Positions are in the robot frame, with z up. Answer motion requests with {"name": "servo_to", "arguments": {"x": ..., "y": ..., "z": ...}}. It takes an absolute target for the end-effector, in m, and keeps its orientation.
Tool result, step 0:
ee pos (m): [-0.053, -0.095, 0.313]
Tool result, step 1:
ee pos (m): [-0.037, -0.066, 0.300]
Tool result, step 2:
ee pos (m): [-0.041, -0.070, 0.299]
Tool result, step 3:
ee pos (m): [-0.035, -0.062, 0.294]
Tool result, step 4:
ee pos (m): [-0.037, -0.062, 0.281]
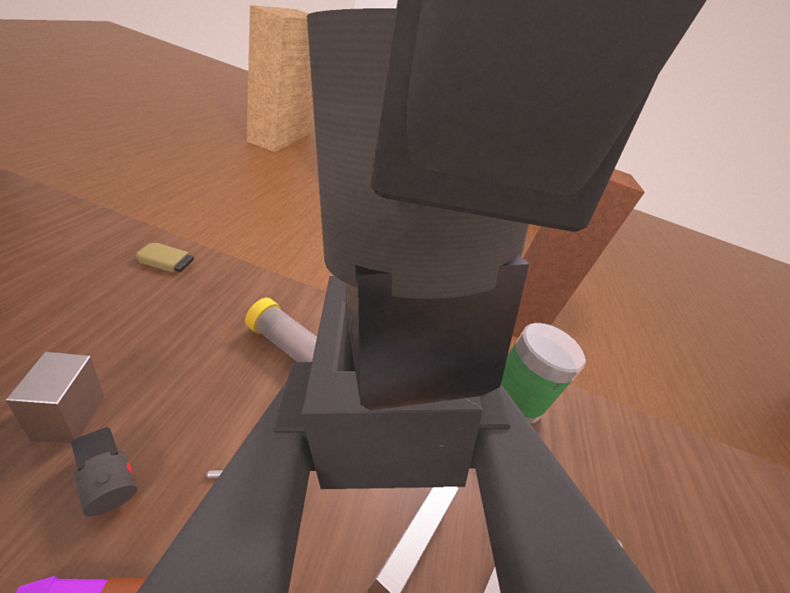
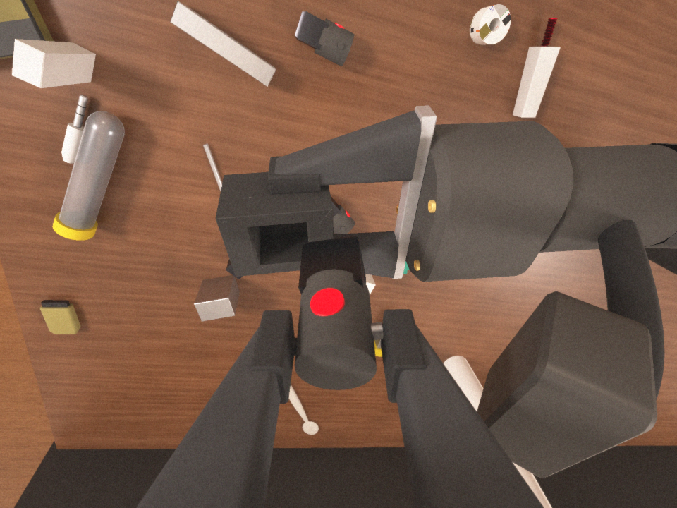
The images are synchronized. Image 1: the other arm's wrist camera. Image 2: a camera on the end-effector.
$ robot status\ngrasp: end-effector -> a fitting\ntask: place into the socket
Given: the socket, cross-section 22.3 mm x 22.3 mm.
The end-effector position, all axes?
[-0.037, -0.062, 0.281]
